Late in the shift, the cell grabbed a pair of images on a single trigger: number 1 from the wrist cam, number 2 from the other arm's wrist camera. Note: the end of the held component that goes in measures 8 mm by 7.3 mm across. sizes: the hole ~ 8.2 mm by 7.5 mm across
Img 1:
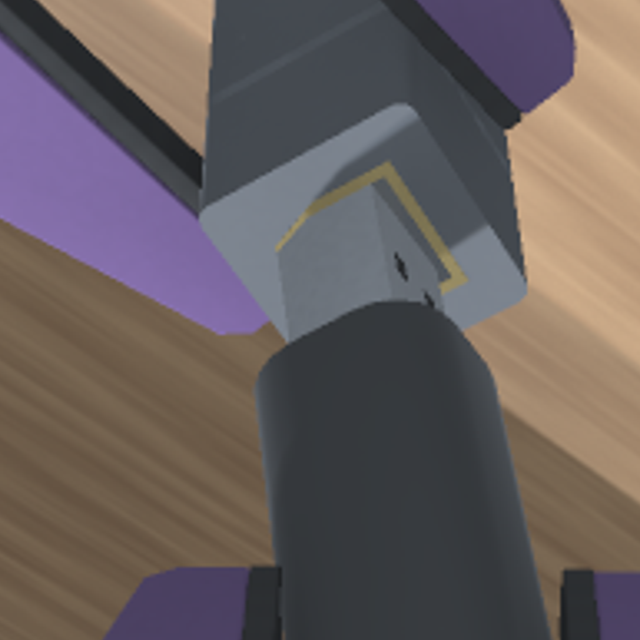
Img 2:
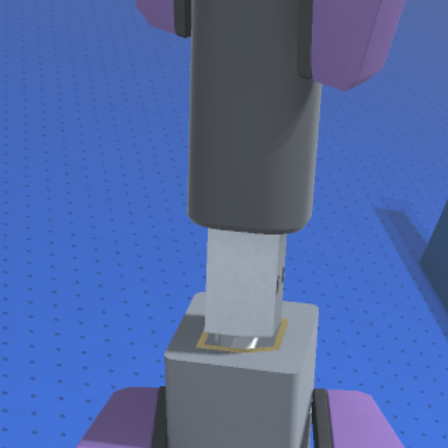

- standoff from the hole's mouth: 1.3 mm
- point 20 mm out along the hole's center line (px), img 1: (373,444)
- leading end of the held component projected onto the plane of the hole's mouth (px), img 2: (244,336)
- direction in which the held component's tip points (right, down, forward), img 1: [-0.14, -0.75, 0.65]
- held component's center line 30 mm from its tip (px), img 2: (259,37)
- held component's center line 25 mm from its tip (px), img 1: (402,551)
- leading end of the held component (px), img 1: (351,252)
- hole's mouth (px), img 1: (366,255)

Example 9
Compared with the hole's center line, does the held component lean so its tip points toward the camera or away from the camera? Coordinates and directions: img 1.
toward

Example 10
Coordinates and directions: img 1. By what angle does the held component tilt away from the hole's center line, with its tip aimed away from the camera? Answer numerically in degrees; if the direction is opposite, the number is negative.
-8.9

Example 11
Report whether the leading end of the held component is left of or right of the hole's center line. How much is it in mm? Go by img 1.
left, 0.9 mm

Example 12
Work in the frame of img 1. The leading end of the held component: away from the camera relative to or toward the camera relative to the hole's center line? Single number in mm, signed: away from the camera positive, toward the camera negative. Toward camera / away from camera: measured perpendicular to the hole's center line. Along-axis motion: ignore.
-1.1

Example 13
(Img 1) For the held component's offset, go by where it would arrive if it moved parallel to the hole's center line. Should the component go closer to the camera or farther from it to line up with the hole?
Farther
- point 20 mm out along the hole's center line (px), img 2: (247,158)
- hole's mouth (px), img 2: (244,330)
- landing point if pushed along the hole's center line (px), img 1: (351,240)
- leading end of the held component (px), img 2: (244,325)

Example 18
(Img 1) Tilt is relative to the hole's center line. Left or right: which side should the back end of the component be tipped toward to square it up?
Left

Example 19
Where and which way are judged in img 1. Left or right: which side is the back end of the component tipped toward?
Right

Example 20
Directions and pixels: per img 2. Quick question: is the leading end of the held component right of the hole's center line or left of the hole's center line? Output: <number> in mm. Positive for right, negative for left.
0.0

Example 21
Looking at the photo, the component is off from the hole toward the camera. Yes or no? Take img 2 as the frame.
Yes
